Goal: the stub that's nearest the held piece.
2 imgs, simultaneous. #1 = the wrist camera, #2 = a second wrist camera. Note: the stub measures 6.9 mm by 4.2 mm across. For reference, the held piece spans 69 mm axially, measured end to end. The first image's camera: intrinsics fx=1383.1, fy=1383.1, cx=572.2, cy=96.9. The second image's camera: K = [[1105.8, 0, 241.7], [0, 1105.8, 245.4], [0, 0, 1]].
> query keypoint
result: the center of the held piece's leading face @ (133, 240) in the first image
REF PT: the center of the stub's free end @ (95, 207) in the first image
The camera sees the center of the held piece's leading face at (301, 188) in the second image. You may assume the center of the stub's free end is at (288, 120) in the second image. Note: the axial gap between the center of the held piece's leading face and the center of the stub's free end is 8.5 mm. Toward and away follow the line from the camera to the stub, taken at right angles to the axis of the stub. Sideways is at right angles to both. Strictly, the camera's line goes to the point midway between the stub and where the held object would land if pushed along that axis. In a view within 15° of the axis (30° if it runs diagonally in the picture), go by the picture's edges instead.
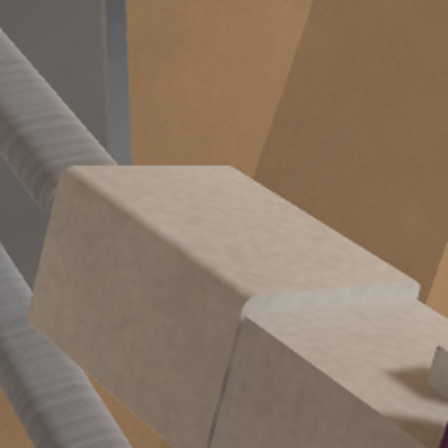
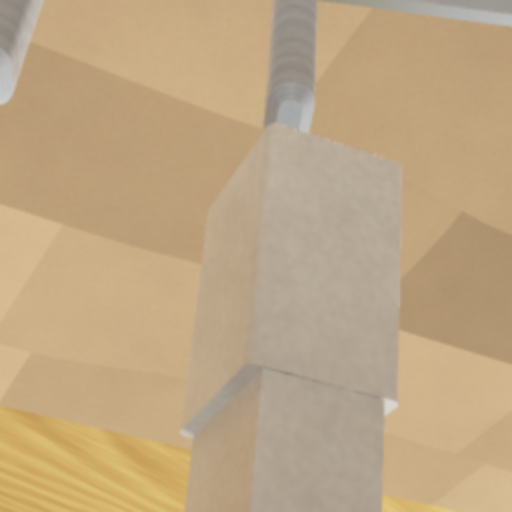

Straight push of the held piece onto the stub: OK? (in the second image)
No. Swing the held piece's tail end 11 deg toward the camera, pivoting on its leading end. Twist it 16 deg counterclockwise, as seen from its tail end. Move the held piece 1.4 mm left. Then guide it straight on.
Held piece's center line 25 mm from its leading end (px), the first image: (358, 404)
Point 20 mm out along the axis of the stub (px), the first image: (197, 336)
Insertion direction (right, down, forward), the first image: [-0.58, -0.37, 0.72]
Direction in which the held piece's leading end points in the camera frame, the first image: [-0.73, -0.33, 0.60]
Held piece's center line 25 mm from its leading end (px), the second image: (279, 472)
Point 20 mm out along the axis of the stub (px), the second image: (279, 288)
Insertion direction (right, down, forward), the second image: [0.06, -0.72, 0.69]
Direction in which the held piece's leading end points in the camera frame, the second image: [0.09, -0.84, 0.54]
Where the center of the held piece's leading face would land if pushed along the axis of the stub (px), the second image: (303, 122)
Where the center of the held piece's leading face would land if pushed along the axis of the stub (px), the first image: (94, 191)

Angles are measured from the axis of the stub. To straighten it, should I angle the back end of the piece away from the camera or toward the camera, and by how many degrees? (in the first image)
Toward the camera, 6 degrees

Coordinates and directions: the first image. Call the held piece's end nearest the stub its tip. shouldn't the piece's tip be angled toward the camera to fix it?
no
